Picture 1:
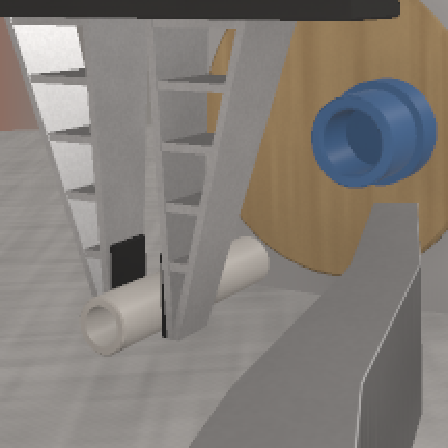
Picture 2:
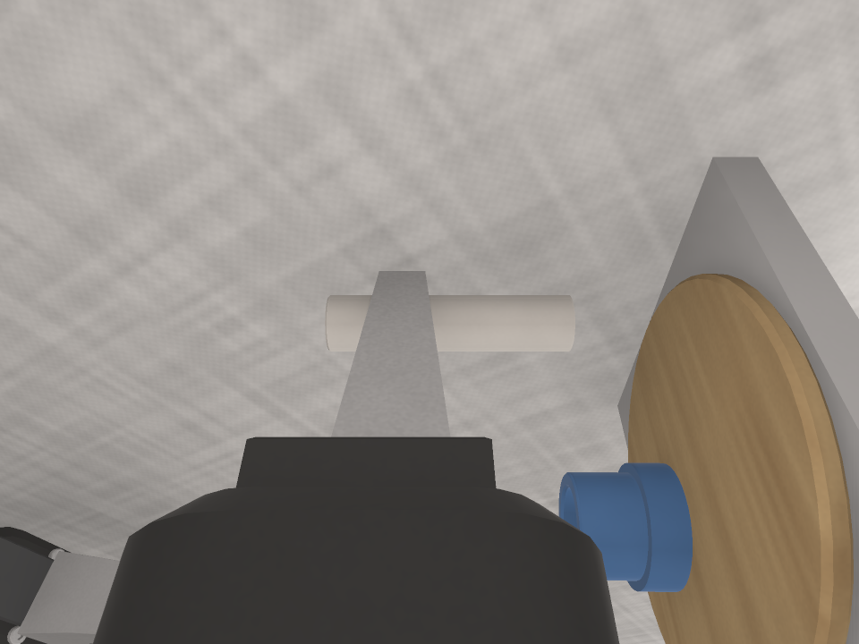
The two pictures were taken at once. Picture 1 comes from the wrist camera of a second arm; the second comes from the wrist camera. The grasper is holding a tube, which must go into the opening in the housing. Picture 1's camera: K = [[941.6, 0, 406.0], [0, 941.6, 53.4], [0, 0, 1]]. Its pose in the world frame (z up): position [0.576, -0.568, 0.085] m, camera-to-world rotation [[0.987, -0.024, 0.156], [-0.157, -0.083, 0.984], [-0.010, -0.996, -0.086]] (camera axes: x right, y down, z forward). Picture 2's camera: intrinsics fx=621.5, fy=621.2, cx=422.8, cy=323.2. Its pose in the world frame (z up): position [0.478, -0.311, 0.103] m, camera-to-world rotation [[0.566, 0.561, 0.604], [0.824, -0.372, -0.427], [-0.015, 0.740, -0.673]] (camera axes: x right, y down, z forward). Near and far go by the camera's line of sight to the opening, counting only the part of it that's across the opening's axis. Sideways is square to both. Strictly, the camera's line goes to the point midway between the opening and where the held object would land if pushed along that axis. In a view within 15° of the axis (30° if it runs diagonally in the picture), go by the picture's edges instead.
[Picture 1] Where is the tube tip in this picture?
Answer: (248, 259)
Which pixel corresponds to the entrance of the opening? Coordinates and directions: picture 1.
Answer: (350, 142)
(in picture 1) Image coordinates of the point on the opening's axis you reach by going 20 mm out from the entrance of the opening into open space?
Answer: (305, 158)
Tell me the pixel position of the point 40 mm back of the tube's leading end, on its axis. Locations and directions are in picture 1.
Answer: (135, 311)
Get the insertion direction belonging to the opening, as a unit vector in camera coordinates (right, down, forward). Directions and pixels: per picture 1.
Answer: [0.42, -0.08, 0.90]
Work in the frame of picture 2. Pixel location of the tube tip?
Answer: (568, 323)
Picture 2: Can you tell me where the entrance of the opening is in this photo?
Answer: (568, 524)
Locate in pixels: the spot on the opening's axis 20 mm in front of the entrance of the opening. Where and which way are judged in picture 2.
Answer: (472, 523)
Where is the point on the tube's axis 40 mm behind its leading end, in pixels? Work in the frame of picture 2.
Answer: (375, 323)
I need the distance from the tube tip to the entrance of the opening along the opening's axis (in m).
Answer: 0.0003 m
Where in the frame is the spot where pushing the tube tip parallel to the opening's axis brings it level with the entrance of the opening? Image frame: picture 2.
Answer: (569, 323)
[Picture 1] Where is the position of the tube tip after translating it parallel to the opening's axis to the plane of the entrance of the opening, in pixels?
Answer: (249, 259)
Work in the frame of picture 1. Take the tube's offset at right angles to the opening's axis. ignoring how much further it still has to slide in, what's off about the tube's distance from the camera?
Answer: it's too far
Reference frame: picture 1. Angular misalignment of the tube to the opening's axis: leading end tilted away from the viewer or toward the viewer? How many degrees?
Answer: 0°
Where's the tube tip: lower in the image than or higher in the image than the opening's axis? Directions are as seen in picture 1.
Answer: Lower
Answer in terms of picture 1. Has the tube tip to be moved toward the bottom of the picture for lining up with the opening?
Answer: No
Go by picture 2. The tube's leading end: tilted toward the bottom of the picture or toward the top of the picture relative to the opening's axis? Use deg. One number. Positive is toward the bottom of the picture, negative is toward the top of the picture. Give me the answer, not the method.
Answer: 0
